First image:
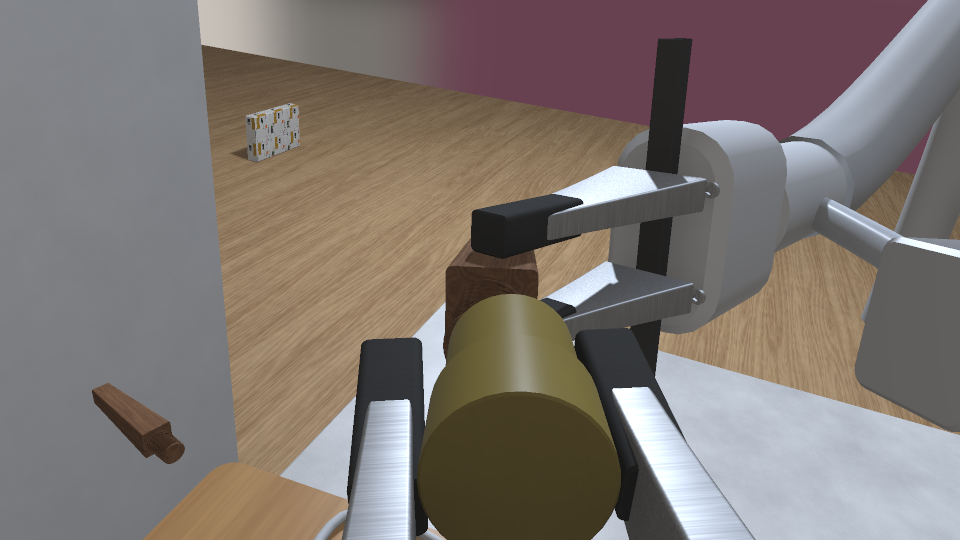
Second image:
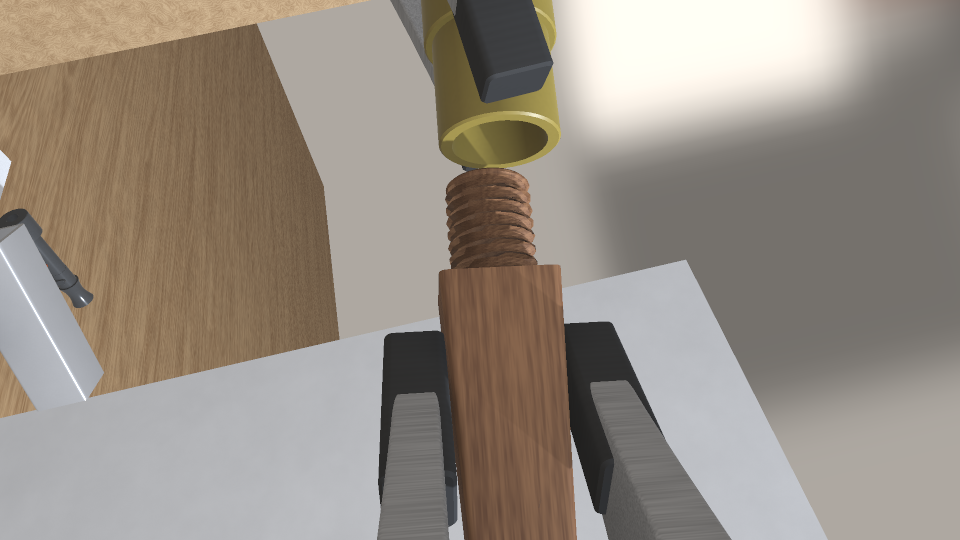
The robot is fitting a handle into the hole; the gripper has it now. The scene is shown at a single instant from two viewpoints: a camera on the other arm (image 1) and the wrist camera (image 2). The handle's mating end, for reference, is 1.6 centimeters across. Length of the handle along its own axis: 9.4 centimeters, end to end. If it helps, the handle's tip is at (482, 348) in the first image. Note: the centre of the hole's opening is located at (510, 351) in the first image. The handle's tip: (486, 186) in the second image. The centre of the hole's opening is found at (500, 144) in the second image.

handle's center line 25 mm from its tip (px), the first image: (492, 303)
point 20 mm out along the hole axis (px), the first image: (507, 310)
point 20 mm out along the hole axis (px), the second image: (510, 248)
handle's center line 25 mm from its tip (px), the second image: (498, 315)
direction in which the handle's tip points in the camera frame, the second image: [-0.07, -0.93, 0.35]
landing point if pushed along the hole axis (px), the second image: (484, 156)
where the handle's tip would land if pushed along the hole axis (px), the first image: (482, 363)
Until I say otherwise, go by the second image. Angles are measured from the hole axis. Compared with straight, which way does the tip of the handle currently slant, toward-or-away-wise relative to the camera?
Away from the camera
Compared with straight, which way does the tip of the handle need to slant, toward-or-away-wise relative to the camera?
Toward the camera
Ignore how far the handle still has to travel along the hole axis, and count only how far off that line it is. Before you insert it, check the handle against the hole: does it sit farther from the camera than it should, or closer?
Farther
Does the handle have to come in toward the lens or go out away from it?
in
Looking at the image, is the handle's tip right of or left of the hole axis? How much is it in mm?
3 mm left
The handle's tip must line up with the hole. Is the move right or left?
right
